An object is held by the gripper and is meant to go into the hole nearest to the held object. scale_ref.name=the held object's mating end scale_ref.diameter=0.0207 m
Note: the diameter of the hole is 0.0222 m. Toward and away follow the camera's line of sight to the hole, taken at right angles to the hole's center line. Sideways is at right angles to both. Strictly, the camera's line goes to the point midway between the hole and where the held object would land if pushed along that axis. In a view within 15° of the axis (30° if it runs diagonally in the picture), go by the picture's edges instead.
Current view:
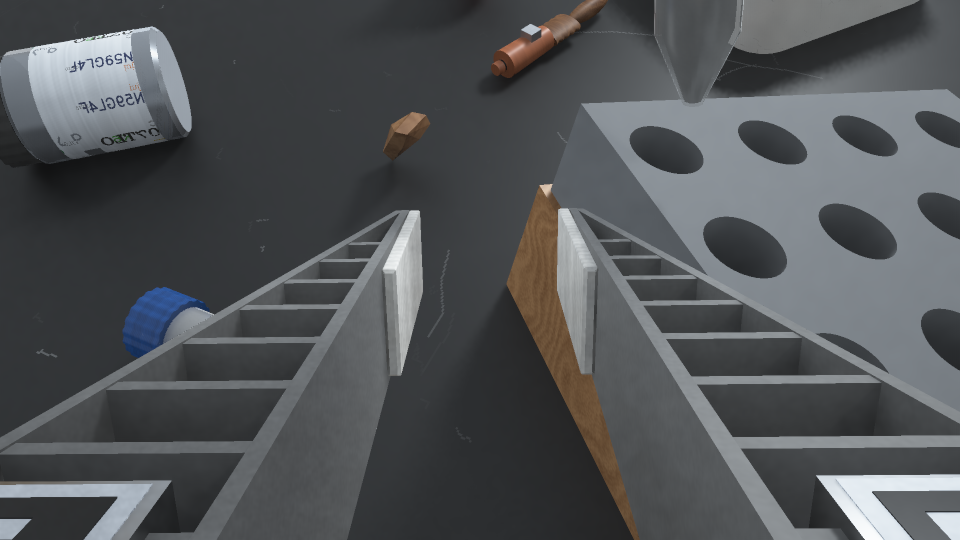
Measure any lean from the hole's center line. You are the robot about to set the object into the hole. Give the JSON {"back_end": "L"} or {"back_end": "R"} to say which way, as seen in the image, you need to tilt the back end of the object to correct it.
{"back_end": "R"}
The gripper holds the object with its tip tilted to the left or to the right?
The tip is tilted to the right.
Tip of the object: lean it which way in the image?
Left
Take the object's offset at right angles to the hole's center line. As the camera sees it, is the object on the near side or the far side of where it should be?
the near side
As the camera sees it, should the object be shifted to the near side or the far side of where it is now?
the far side
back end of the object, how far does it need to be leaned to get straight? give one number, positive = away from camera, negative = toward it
-2°
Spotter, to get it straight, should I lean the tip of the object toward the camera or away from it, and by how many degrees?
Away from the camera, 2°
